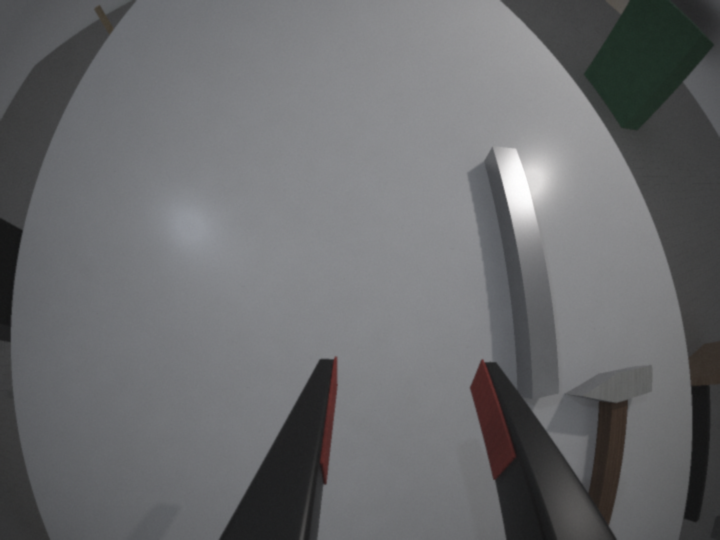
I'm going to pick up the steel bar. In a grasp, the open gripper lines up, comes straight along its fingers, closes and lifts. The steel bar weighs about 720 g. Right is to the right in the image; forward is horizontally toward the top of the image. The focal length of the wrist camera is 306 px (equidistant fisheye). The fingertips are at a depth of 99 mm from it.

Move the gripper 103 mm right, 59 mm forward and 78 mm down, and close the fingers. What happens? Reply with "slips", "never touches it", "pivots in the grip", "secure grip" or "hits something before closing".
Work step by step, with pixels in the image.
Open fingertips: (502, 268) and (558, 272)
Their height above the table: 20 mm
Way in: clear.
The fingers overlap it by 9 mm from their tips.
Width at the pads: 22 mm
Once gripped, the pads press on it about 5° from head-on.
Weight: about 720 g
Center of mass: (525, 262)
The pads can hold that.
Answer: secure grip
